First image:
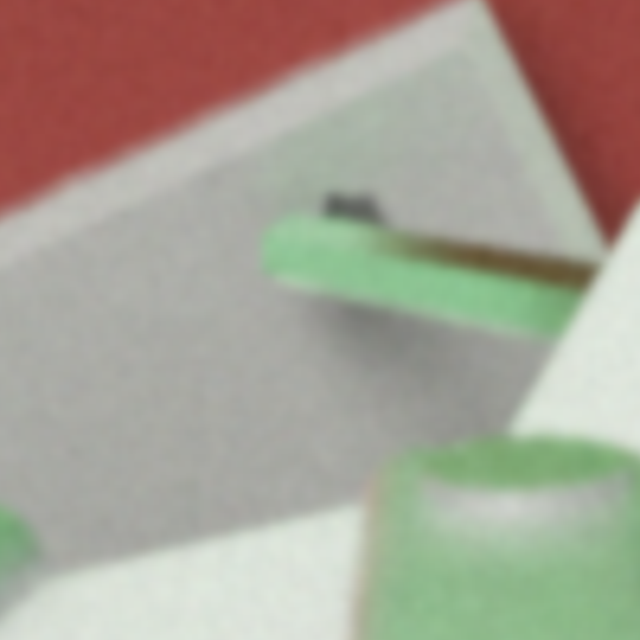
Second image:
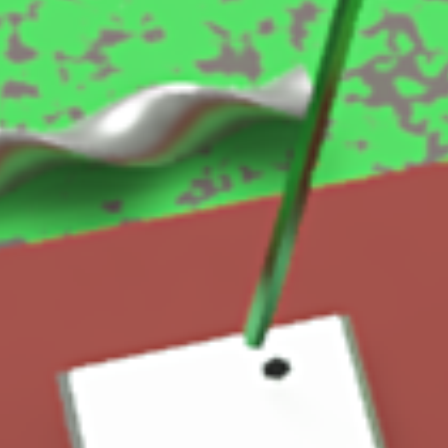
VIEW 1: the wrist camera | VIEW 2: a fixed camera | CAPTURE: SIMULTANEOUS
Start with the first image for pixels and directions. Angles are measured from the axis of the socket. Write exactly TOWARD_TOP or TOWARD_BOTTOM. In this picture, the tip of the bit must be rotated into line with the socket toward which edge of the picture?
TOWARD_TOP
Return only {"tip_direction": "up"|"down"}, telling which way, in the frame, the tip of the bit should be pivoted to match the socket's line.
{"tip_direction": "up"}
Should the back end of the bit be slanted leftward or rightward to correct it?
It should be slanted leftward.
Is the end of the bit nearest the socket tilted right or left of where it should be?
left
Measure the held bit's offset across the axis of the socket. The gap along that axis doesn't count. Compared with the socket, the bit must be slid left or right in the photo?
Right
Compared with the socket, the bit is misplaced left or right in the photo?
Left
